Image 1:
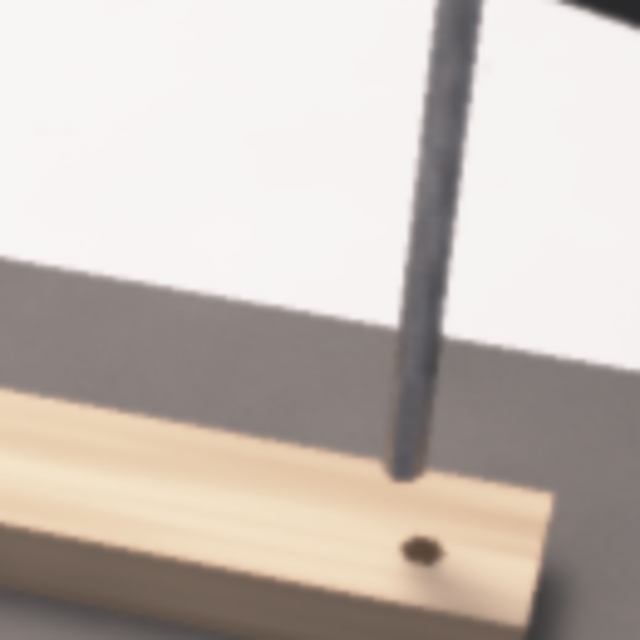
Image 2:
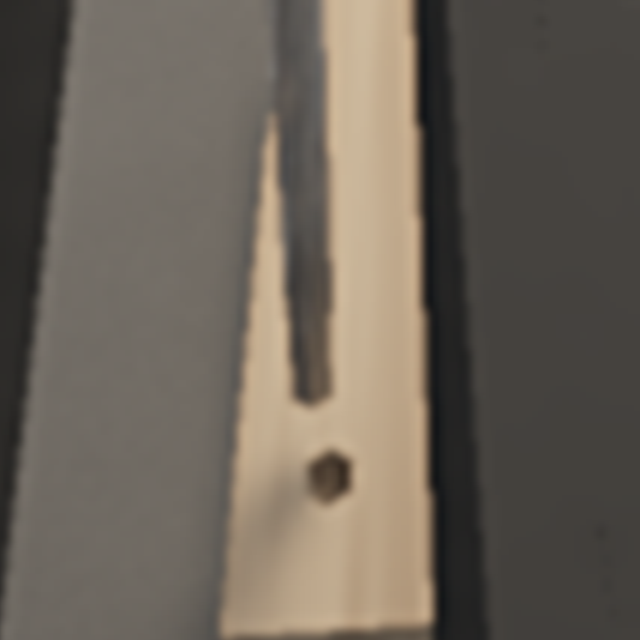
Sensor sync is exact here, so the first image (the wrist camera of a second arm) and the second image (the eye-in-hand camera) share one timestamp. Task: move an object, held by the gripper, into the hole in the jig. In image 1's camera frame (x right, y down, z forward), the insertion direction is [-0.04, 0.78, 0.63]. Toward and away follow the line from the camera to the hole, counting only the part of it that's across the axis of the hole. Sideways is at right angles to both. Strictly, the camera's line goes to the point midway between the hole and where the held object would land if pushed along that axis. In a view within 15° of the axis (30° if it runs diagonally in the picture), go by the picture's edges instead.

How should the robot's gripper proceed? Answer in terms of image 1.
Tilt the object's upper end 8 degrees closer to the camera, pivoting on its leading end. Turn it 3 degrees clockwise, as seen from its upper end. Shift the object 2 mm right. Then push it straight in.
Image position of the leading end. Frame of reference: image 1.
[402, 474]
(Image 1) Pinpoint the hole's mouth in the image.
[422, 550]
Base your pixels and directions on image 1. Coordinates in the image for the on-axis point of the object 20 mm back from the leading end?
[429, 252]
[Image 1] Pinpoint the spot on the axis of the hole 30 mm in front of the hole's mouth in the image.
[464, 248]
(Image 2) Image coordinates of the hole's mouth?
[329, 477]
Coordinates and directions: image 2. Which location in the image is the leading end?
[312, 386]
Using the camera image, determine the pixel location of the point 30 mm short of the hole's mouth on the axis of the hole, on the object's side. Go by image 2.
[257, 247]
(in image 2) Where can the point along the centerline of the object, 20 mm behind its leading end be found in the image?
[305, 222]
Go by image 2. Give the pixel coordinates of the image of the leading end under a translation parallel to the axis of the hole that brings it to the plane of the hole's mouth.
[328, 441]
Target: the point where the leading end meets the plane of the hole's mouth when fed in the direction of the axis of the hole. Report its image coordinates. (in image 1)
[393, 546]
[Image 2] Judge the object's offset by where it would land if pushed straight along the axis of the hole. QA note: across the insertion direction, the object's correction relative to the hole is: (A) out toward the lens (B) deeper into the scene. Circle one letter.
A
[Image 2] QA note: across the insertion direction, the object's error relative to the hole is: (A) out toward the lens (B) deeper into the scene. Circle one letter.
B
